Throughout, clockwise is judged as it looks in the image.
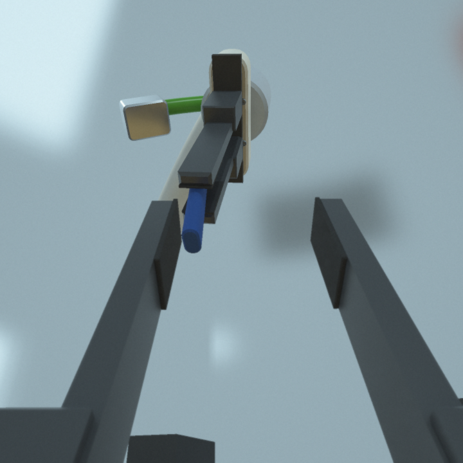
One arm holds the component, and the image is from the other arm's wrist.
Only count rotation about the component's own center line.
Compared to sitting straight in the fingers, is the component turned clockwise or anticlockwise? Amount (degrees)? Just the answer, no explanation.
Anticlockwise, 5°
